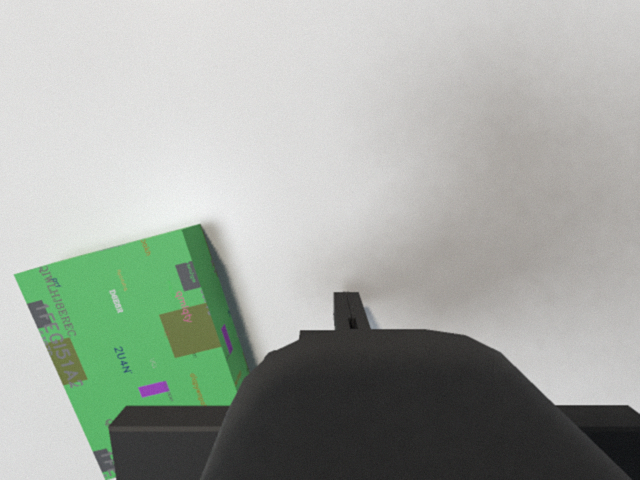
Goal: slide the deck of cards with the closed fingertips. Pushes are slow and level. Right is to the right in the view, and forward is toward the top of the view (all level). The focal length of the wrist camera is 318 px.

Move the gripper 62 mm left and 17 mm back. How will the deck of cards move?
It slides along with almost no turn.

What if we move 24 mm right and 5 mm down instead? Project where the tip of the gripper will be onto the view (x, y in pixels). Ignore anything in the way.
(402, 298)
